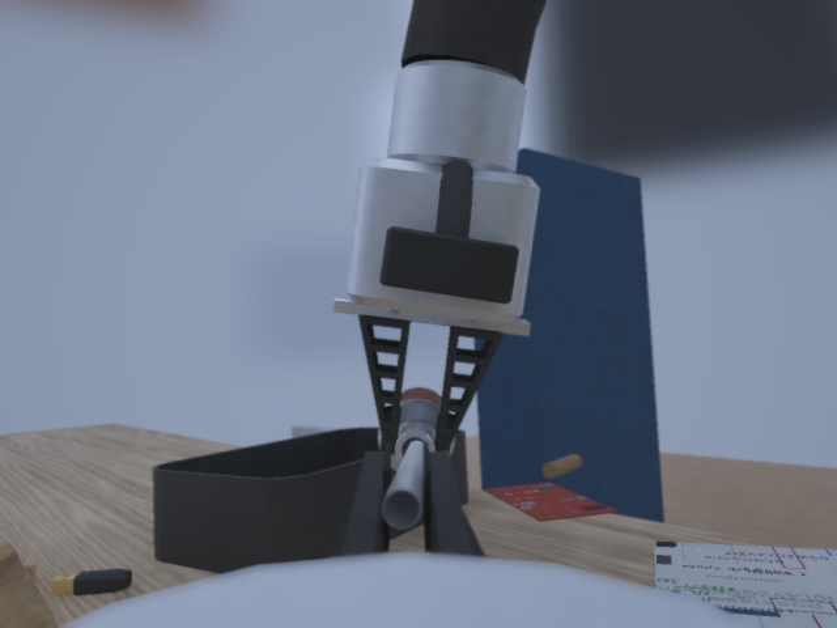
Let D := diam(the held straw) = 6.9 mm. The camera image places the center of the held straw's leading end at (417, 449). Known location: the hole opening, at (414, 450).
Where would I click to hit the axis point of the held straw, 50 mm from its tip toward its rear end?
(414, 460)
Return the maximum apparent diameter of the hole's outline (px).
27 px
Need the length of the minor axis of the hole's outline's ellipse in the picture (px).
26 px
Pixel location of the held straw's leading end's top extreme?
(417, 440)
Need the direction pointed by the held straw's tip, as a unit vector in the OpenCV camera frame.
[0.02, 0.14, 0.99]
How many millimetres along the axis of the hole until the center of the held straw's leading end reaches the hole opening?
Can't tell exactly when looking along the axis: roughly 5 to 35 mm. A look from the side would help.
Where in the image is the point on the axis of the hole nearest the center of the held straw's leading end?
(413, 463)
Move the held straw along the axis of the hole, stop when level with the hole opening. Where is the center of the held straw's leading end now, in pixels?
(418, 437)
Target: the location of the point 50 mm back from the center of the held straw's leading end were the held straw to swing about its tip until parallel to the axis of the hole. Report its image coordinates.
(414, 476)
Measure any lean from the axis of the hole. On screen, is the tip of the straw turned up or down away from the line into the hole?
down
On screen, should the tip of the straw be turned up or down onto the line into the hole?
up
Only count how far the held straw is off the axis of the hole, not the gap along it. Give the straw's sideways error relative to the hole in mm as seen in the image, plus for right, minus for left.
+2 mm
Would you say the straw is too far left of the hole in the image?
No
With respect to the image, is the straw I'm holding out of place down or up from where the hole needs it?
up
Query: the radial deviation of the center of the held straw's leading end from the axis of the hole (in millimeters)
6 mm
